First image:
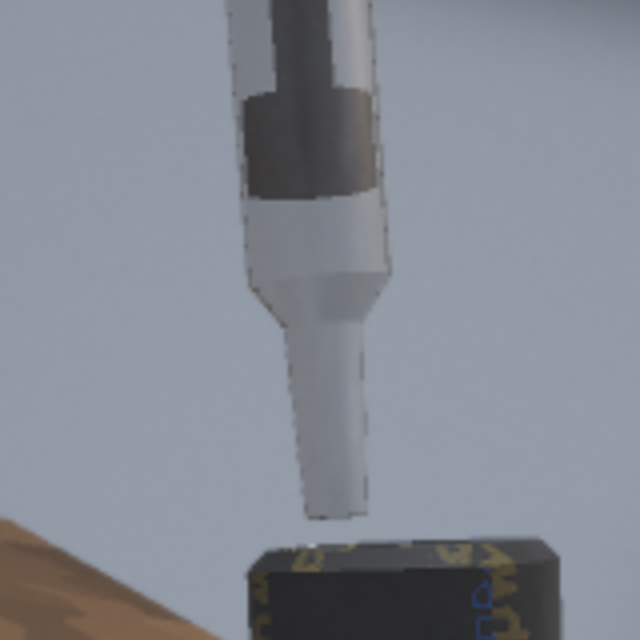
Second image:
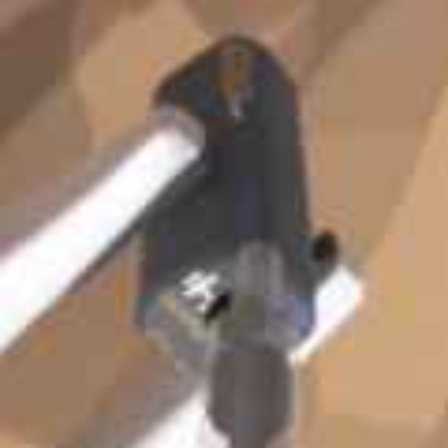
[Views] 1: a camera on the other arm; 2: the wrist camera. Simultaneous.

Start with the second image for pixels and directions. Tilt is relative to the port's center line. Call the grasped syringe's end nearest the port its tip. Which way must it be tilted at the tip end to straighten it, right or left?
left

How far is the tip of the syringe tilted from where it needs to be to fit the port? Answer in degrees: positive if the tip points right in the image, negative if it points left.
+2.8°

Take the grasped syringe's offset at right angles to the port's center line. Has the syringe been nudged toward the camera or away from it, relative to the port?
Toward it

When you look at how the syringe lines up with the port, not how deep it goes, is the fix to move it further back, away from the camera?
Yes
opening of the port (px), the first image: x=408, y=543
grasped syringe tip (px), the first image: x=337, y=516
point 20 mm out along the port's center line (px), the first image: x=396, y=225
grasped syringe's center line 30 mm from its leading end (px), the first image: x=304, y=70
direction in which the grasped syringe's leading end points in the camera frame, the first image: [0.07, 0.99, 0.08]
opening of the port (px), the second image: x=236, y=316
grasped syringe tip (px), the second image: x=258, y=256
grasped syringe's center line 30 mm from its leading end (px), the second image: x=248, y=423
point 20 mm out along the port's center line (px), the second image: x=236, y=423
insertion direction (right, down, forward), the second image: [0.00, -0.64, 0.77]
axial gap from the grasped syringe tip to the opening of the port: 1.8 mm
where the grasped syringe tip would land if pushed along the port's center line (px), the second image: x=258, y=247
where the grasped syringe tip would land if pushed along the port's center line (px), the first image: x=338, y=543

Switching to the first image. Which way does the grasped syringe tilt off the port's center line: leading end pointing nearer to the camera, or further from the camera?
further

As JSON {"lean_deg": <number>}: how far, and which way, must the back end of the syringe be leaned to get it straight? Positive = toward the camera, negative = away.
{"lean_deg": -2.0}
